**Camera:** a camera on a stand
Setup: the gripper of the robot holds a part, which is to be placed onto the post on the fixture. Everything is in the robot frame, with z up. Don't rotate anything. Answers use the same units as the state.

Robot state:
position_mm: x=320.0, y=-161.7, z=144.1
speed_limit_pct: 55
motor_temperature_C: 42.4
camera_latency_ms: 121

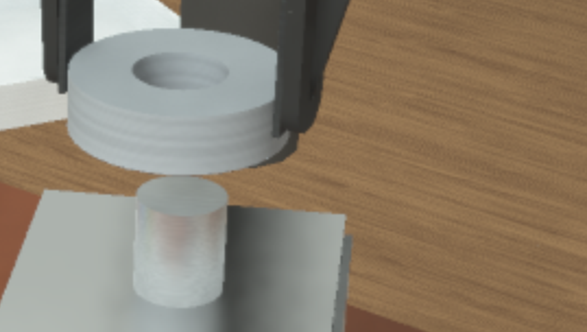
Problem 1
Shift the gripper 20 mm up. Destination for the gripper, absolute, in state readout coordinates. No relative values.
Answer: x=320.0, y=-161.7, z=164.1
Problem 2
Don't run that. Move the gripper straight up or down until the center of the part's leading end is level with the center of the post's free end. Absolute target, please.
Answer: x=320.0, y=-161.7, z=126.5
